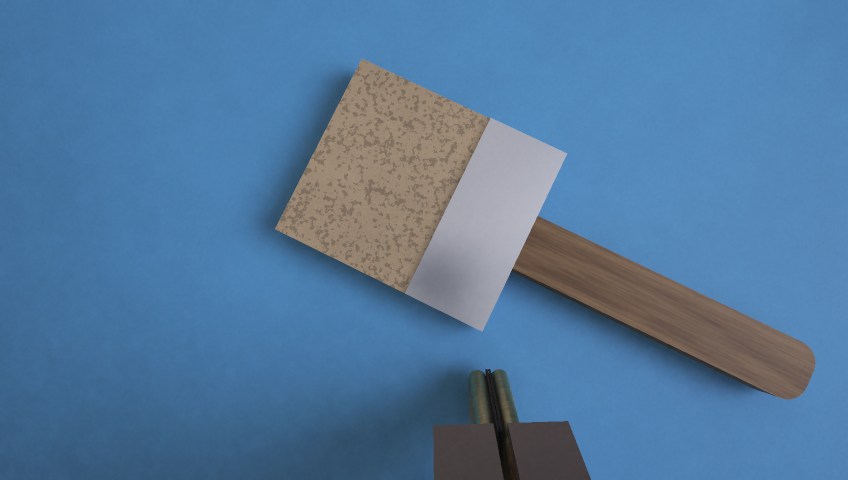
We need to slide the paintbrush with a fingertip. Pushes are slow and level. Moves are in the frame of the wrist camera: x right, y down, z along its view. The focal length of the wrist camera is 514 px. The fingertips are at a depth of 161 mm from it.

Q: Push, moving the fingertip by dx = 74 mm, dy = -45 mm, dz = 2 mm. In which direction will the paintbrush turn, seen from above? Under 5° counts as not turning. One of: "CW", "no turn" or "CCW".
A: CCW
